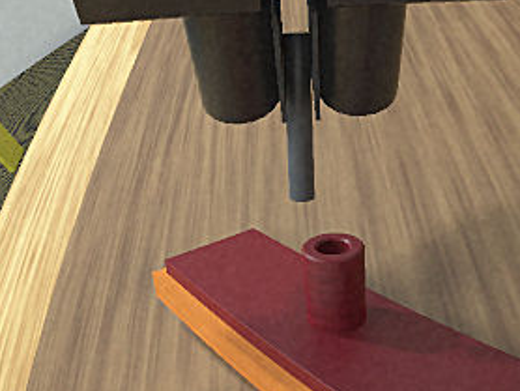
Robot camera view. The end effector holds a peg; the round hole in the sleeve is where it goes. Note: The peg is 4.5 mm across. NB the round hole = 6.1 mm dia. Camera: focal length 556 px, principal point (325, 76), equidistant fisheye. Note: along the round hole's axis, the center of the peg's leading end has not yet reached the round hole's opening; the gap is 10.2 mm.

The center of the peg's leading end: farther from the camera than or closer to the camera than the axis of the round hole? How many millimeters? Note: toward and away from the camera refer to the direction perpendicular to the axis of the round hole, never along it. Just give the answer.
0 mm
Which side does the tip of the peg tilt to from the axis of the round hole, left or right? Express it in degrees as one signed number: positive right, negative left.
-1.8
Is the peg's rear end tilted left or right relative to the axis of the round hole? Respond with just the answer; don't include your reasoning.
Right
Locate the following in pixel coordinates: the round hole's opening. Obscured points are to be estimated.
(332, 245)
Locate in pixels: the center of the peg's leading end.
(302, 197)
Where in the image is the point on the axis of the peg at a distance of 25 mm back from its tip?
(297, 56)
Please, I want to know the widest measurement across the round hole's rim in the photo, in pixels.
33 px
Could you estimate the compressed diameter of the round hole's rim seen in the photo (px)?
15 px
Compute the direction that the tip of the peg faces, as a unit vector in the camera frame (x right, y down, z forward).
[0.02, 0.99, 0.16]
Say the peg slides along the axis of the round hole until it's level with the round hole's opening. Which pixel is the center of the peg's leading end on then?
(306, 247)
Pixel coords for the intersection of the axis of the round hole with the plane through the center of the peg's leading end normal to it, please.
(330, 195)
